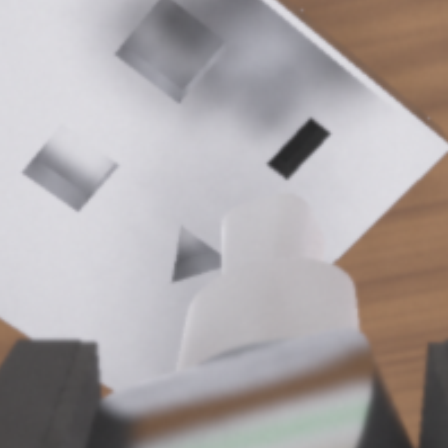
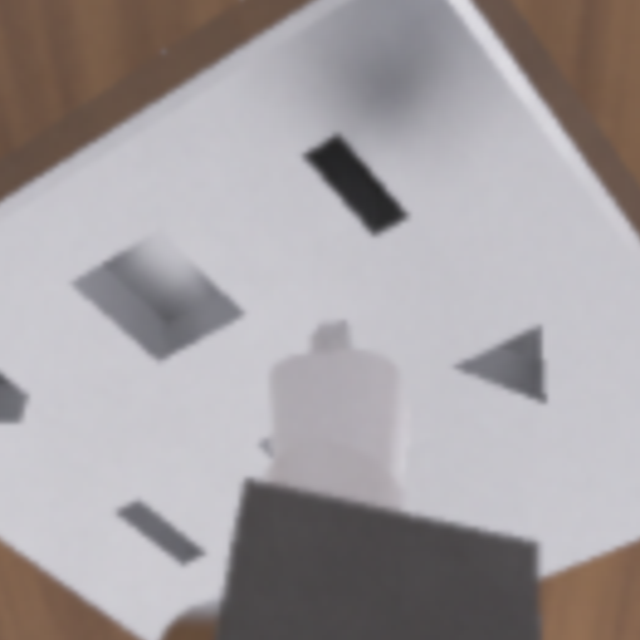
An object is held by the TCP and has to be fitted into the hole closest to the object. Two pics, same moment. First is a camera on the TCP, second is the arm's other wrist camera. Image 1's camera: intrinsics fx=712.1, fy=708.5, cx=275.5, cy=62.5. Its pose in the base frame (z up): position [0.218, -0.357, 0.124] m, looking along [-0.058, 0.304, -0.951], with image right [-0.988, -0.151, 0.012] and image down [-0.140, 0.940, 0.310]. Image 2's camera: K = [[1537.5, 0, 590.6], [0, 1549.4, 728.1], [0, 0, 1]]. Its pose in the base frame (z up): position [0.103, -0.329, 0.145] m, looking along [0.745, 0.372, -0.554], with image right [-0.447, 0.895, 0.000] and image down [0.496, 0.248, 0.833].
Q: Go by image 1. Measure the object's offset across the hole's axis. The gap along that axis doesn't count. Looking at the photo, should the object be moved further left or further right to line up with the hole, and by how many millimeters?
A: Further right, 4.4 mm
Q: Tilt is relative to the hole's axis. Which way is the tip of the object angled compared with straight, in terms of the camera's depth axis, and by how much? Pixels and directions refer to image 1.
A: Toward the camera, 5°
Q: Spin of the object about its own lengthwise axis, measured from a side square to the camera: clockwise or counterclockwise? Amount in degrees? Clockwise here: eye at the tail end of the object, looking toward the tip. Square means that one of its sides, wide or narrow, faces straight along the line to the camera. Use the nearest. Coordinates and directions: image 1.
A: counterclockwise, 23°
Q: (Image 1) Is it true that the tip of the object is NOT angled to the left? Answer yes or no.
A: yes
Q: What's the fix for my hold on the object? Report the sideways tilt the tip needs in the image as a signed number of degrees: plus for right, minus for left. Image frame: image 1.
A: -2°
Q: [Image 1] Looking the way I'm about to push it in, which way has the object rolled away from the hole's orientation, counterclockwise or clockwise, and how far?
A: Clockwise, 29°.
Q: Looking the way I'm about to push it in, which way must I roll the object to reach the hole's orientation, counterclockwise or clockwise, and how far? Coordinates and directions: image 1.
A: Counterclockwise, 29°.
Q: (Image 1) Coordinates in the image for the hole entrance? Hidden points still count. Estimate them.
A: [298, 149]
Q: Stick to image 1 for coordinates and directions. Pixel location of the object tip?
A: [274, 208]
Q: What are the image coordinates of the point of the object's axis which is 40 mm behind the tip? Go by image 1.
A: [263, 443]
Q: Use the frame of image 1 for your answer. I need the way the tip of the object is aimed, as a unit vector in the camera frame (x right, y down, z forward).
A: [0.03, -0.39, 0.92]
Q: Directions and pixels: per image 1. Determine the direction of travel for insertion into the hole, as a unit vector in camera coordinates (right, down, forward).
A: [-0.01, -0.31, 0.95]
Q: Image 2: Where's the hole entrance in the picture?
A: [357, 186]
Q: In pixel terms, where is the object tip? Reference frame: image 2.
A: [341, 348]
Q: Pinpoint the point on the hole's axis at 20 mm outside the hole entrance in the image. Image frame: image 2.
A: [339, 321]
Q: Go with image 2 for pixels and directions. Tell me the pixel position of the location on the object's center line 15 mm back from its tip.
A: [338, 468]
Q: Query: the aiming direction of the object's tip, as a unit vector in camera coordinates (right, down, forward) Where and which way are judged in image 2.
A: [-0.07, -0.86, 0.50]
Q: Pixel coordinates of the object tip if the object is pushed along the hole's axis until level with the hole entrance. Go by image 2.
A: [357, 222]
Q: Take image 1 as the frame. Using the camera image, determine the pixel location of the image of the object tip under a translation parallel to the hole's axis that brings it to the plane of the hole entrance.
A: [273, 153]
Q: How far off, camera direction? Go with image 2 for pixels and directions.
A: 4.4 mm too far from the camera.
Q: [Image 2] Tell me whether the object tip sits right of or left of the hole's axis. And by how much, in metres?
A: right, 0.0005 m
